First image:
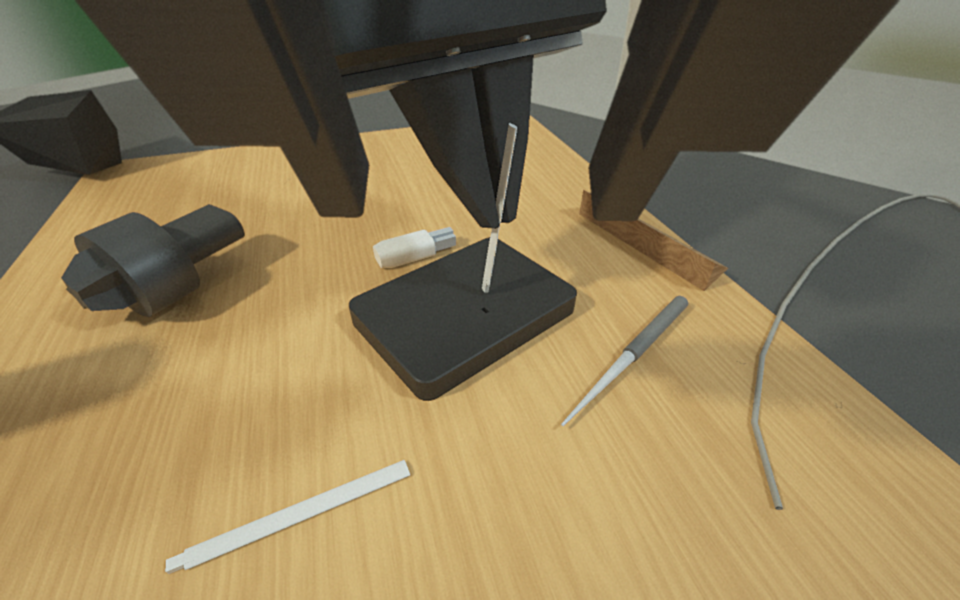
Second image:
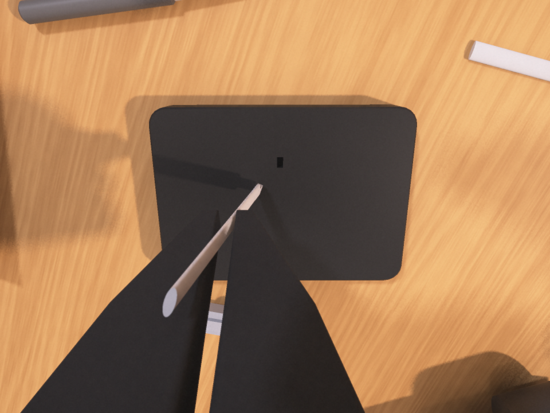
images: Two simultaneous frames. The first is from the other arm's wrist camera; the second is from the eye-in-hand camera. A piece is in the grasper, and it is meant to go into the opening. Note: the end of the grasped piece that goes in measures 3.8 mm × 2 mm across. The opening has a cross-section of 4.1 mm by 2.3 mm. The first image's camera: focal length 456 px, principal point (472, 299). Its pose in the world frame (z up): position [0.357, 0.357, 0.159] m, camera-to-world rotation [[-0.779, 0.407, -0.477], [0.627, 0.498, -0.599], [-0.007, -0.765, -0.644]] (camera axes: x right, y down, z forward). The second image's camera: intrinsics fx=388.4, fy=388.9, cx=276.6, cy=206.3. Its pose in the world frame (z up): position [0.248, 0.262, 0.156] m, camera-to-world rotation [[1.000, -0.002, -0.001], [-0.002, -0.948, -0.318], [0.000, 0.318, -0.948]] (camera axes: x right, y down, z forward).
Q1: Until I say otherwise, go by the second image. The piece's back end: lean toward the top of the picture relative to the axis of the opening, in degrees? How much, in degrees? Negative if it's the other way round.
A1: 0
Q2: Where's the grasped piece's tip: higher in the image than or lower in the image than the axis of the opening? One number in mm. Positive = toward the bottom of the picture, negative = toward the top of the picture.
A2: 10
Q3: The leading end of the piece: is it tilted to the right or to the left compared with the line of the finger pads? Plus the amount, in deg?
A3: Right, 9 degrees
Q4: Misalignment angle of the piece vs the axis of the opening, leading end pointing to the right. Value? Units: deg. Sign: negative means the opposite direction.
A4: 9
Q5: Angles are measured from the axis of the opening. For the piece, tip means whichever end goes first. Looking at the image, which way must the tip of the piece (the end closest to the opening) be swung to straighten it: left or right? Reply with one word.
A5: left
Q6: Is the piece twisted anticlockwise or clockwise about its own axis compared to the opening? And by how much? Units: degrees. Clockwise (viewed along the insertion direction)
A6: Clockwise, 20 degrees
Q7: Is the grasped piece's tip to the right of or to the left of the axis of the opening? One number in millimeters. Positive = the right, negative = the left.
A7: -8
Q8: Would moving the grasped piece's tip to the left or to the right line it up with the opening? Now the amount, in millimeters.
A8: Right, 8 mm
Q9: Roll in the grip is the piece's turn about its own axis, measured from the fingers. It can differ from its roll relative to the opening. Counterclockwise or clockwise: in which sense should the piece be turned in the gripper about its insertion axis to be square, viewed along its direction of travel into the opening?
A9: Counterclockwise
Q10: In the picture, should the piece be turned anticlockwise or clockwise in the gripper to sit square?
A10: anticlockwise
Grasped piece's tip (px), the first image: (485, 290)
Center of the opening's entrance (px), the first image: (485, 310)
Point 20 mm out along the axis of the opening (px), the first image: (485, 277)
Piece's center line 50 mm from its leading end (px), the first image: (501, 196)
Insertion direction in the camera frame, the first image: [0.01, 0.77, 0.64]
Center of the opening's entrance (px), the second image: (280, 162)
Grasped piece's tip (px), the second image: (258, 188)
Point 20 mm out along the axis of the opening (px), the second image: (280, 175)
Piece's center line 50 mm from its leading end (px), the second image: (218, 239)
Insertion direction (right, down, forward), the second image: [0.00, -0.32, 0.95]
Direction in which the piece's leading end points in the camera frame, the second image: [0.16, -0.31, 0.94]
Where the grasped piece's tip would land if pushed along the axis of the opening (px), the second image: (259, 187)
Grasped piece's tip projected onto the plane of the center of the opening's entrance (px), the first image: (485, 294)
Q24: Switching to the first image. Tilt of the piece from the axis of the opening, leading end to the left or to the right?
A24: Left
